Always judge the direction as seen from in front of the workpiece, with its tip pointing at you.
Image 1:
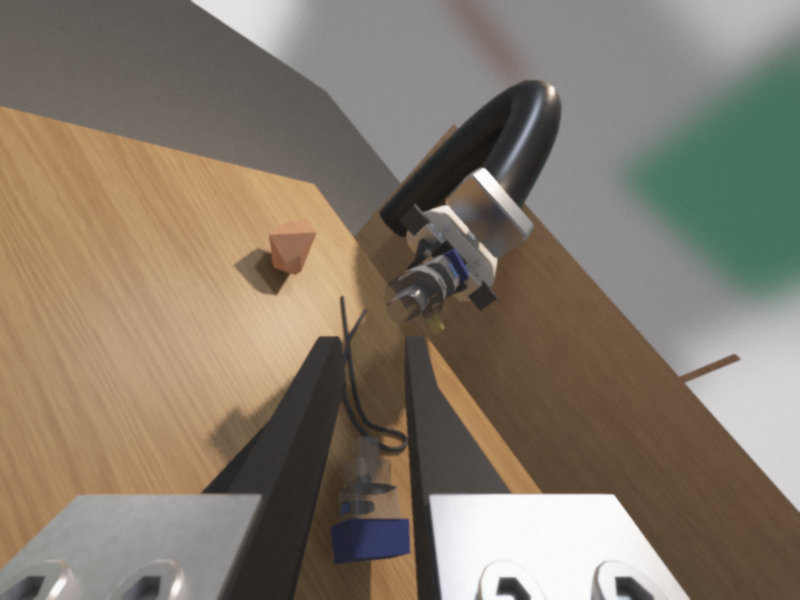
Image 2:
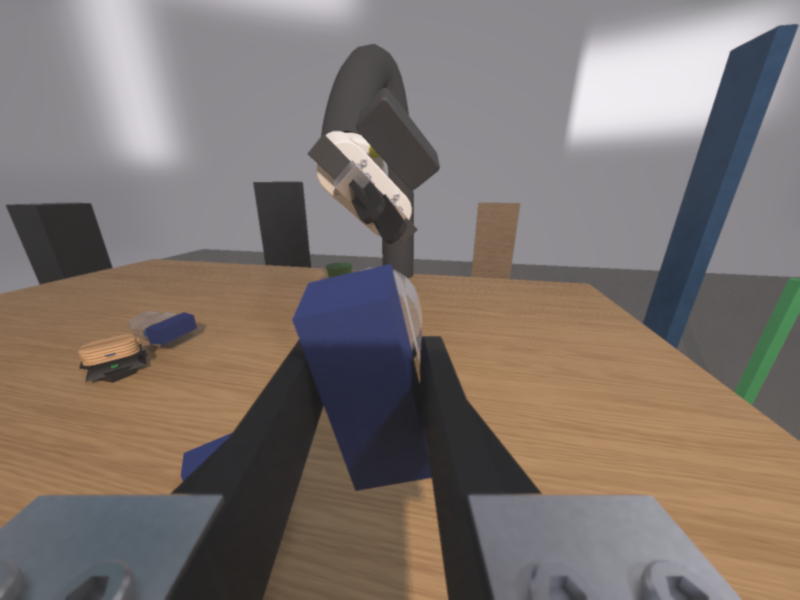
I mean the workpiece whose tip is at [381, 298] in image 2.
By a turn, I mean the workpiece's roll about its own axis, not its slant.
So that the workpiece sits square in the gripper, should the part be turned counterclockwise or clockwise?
Counterclockwise
